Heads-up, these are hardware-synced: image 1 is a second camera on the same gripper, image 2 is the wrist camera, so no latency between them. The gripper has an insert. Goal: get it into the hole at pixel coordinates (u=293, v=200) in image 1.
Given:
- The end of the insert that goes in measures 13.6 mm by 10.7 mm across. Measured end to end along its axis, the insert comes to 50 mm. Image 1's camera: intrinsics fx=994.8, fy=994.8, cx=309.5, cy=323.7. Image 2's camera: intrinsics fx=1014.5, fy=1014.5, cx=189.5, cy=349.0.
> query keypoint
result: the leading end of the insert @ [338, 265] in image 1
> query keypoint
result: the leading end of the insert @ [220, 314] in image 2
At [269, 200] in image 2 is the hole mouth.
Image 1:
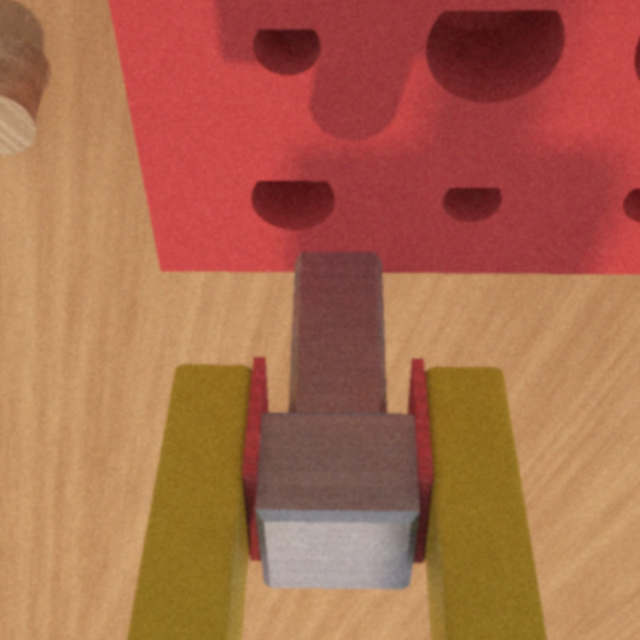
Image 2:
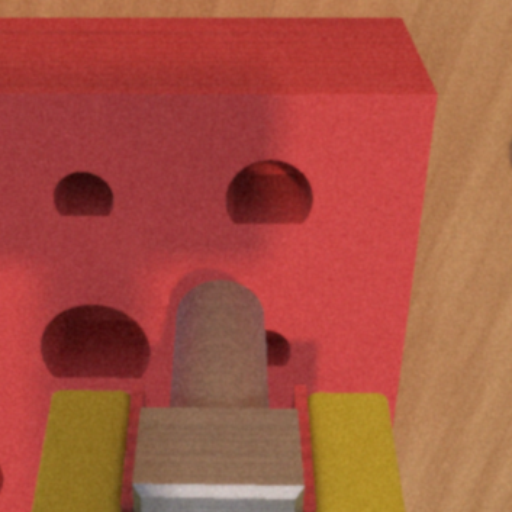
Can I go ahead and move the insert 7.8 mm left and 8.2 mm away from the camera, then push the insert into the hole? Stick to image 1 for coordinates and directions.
Yes. It's already straight, so go ahead.
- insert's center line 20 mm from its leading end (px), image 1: [337, 367]
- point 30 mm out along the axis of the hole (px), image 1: [286, 331]
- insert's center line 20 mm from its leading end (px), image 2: [219, 394]
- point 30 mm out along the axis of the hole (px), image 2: [276, 294]
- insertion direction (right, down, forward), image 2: [0.03, -0.57, 0.82]
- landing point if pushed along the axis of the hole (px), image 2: [220, 241]
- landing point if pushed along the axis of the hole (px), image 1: [339, 165]
